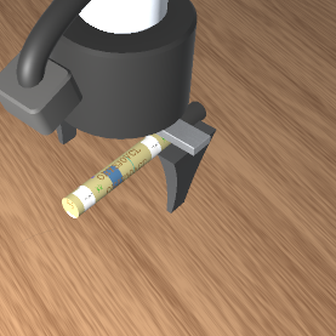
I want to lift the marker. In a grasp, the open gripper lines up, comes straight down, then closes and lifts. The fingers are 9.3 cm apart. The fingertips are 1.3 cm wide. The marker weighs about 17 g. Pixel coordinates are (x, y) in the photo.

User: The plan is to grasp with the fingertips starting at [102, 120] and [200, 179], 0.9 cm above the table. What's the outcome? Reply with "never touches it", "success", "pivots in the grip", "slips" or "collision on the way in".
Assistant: success
